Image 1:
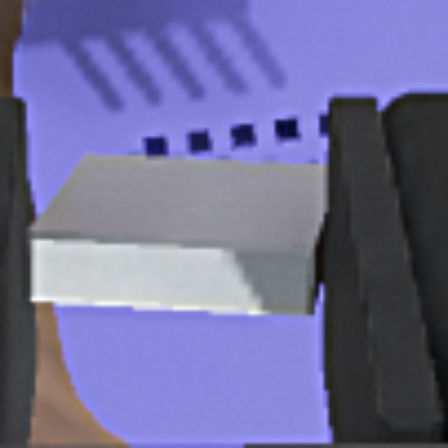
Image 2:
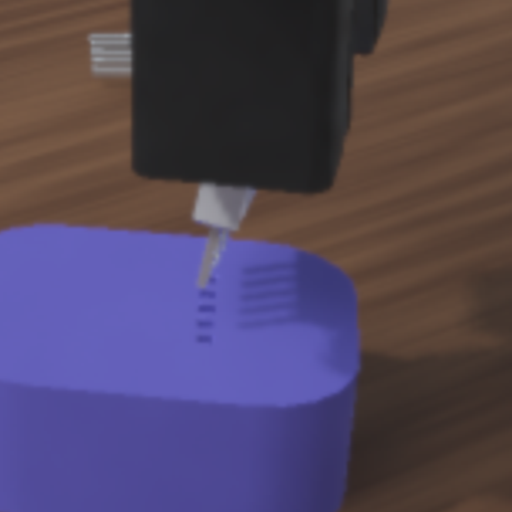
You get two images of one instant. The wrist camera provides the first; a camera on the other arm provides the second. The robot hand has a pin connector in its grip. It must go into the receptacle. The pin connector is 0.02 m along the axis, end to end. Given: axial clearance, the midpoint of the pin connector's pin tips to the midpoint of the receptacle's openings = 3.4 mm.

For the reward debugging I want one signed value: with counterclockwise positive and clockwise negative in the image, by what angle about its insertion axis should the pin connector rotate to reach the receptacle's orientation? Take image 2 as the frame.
8°
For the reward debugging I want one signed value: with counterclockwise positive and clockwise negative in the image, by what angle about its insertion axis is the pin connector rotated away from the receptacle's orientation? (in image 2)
-8°
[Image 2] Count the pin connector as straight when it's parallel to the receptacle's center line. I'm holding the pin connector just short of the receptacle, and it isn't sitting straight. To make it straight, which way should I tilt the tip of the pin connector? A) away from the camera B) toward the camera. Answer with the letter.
A
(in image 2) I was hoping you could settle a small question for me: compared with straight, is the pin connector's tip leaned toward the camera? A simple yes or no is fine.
Yes
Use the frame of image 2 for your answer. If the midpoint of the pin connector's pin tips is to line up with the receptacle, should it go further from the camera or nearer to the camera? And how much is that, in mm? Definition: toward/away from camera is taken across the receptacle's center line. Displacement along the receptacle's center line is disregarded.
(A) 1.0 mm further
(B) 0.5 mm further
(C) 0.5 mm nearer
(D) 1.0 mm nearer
D
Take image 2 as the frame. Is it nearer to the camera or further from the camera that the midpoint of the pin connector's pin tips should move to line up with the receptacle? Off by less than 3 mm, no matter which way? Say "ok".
ok
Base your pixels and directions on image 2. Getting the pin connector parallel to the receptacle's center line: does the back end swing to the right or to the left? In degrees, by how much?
9° left
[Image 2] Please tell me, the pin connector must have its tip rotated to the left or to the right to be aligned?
To the right.
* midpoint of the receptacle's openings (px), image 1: [242, 136]
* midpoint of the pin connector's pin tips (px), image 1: [225, 161]
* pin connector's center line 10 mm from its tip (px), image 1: [199, 213]
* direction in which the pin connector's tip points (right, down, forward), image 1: [0.17, -0.31, 0.93]
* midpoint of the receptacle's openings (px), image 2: [207, 307]
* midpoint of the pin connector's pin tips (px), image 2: [211, 266]
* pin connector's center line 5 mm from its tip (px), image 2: [225, 209]
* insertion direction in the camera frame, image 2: [-0.01, 0.90, 0.44]
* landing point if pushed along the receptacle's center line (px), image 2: [208, 301]
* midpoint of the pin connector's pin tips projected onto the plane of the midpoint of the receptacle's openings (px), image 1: [224, 137]
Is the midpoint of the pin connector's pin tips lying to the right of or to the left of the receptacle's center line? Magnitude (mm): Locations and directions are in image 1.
1.0 mm left
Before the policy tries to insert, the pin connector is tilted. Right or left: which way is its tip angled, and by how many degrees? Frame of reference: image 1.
Right, 8 degrees
